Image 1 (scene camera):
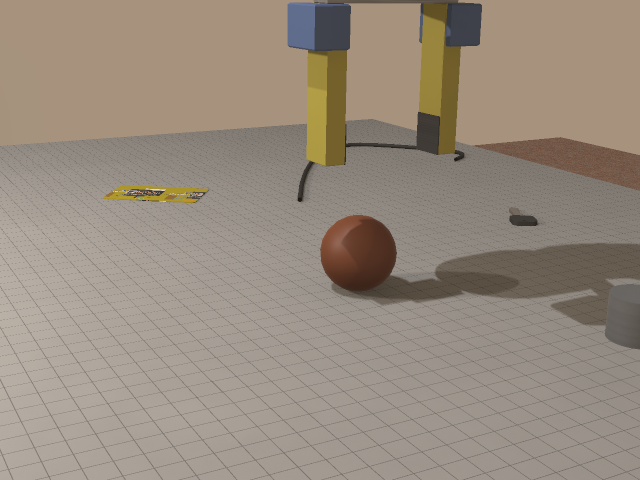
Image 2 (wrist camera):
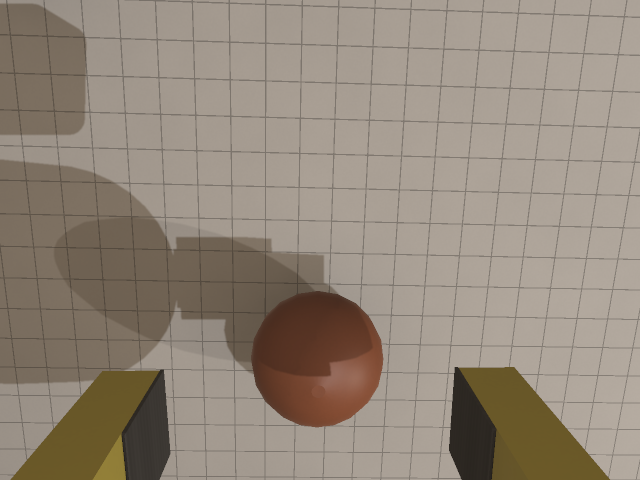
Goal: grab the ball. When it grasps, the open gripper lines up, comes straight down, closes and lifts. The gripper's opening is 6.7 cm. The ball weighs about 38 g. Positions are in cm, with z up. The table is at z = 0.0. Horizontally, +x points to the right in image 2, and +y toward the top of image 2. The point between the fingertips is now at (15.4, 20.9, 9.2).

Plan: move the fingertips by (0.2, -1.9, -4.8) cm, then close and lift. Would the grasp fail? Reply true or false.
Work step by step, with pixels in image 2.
Open fingertips: (216, 381) and (412, 379)
Their height above the table: 4.4 cm
Way in: clear.
The fingers overlap it by 0.6 cm from their tips.
They meet a corner or a slope.
That's too steep for friction to hold.
Answer: true

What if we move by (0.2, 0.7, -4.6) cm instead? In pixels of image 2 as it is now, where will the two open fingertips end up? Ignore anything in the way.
(212, 312) and (418, 310)

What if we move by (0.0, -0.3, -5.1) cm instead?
(210, 333) and (408, 331)

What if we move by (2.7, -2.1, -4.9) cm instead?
(291, 383) and (485, 381)
